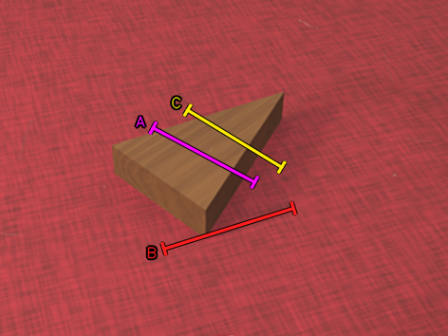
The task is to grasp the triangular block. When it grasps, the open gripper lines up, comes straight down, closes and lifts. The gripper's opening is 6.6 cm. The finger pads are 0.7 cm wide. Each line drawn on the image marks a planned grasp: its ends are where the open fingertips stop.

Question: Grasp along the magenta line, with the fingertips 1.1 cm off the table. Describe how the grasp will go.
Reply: It's held firmly, and lifts cleanly.
